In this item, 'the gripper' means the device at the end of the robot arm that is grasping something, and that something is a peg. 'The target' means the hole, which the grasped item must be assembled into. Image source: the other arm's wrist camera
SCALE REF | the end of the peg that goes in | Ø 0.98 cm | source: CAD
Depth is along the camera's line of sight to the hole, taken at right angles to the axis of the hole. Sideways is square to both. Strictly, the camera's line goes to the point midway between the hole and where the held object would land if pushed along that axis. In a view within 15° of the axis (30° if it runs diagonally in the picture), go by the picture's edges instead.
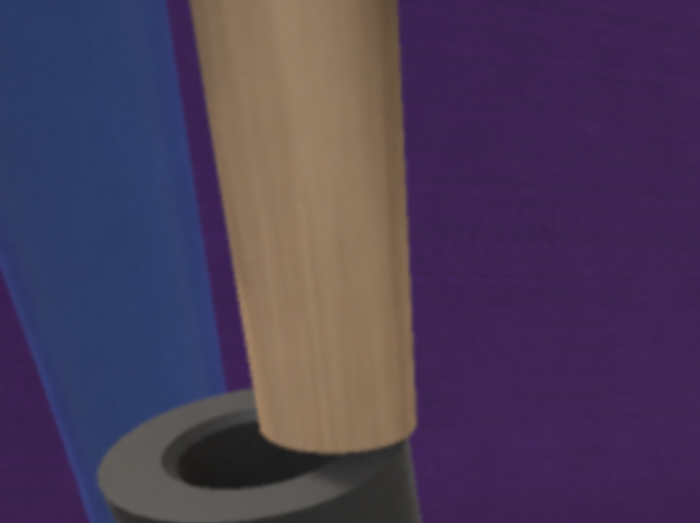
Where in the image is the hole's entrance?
(259, 443)

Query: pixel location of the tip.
(340, 423)

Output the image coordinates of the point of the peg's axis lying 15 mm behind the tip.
(312, 156)

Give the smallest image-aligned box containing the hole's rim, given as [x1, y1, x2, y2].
[172, 409, 341, 483]

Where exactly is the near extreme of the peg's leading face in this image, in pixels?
(351, 451)

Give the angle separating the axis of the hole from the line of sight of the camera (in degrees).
65.4

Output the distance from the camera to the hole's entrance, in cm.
5.2 cm

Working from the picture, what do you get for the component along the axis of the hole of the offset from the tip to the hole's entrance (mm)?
0.7

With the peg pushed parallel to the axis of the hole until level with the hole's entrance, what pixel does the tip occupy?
(342, 433)

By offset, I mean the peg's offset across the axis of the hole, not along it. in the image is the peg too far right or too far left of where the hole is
too far right

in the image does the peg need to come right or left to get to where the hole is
left

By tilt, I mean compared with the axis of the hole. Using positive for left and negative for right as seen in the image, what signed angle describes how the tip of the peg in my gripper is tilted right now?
5.7°

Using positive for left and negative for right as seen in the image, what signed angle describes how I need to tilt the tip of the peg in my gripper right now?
-5.7°
